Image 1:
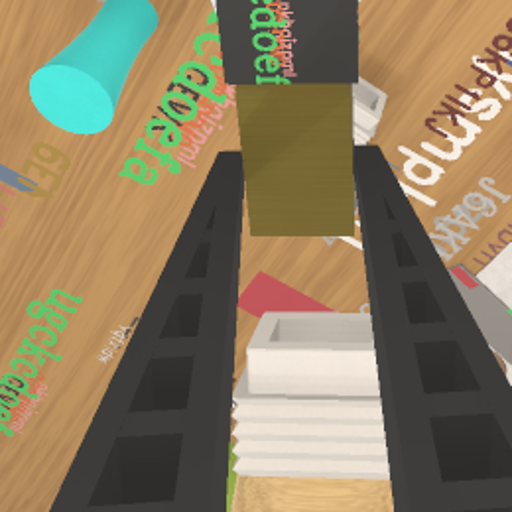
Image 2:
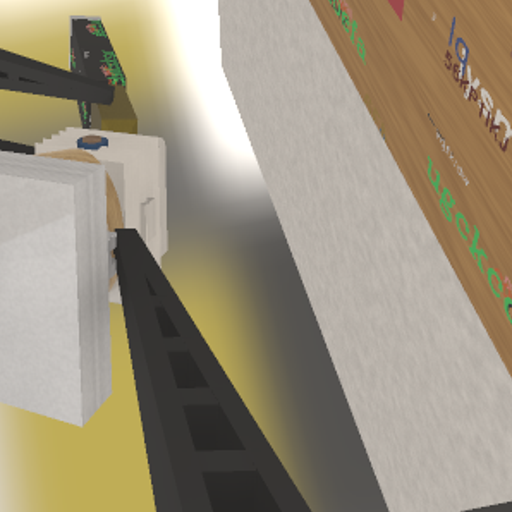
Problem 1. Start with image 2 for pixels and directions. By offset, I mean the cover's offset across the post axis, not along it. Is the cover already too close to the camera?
Yes

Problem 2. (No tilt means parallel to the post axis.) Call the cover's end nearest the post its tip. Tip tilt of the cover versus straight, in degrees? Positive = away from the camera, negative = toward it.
+12°

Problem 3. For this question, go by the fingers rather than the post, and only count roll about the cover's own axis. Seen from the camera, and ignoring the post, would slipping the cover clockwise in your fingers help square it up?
Yes

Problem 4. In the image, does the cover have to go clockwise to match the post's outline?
Yes.

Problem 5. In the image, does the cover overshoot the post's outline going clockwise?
No.

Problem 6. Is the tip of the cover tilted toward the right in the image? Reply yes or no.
yes

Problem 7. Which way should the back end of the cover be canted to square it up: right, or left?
It should be canted right.

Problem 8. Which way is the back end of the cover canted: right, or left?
It's canted left.
